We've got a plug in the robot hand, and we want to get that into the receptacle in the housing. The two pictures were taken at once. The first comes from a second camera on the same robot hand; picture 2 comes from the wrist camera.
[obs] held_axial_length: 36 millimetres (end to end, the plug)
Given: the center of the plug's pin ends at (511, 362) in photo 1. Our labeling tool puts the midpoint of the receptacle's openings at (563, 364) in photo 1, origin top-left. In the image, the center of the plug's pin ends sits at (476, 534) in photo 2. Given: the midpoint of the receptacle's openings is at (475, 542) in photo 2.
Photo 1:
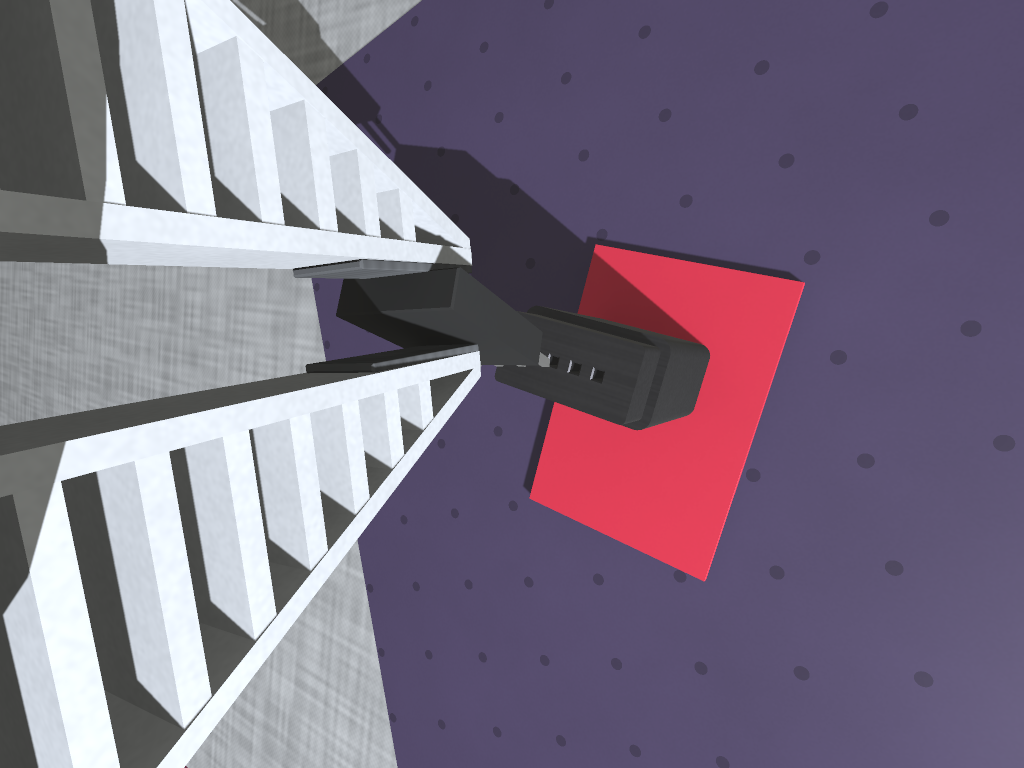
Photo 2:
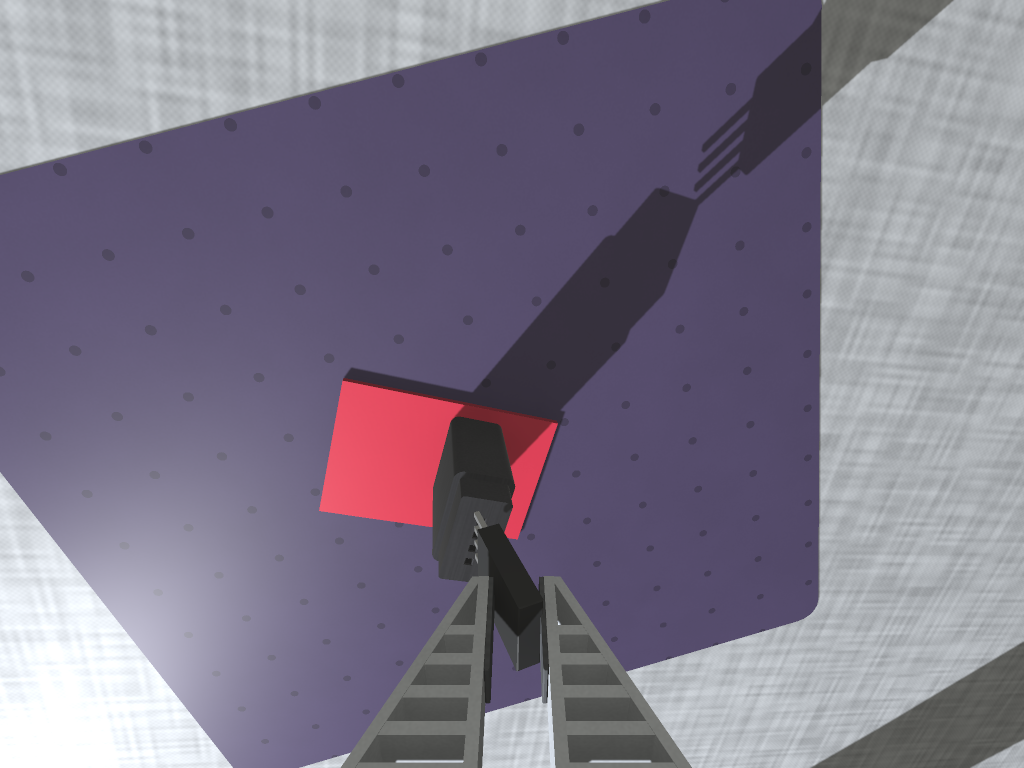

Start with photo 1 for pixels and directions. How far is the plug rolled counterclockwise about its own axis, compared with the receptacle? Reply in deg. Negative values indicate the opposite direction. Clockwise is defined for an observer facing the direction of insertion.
16
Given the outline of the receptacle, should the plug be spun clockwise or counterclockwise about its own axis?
Clockwise
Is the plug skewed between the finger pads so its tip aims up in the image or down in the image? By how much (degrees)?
Down, 23°
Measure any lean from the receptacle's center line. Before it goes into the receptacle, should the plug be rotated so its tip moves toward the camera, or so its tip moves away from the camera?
It should be rotated so its tip moves toward the camera.
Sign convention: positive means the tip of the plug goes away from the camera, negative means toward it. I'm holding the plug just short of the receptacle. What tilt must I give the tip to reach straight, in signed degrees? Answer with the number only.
-3
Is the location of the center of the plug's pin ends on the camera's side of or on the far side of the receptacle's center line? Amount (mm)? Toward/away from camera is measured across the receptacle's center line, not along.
Far side, 8.2 mm
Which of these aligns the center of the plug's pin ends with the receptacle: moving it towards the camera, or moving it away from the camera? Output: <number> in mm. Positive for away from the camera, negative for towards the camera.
-8.2
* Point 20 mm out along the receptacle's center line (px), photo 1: (511, 364)
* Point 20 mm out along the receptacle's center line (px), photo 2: (479, 591)
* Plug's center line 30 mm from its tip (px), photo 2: (519, 616)
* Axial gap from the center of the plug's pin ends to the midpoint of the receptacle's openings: 6.9 mm
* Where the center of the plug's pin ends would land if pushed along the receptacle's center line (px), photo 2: (475, 519)
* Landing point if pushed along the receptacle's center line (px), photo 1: (528, 363)
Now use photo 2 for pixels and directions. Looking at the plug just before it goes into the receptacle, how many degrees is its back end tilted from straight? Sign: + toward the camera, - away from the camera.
-4°
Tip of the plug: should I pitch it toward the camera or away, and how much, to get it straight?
Away, 4°
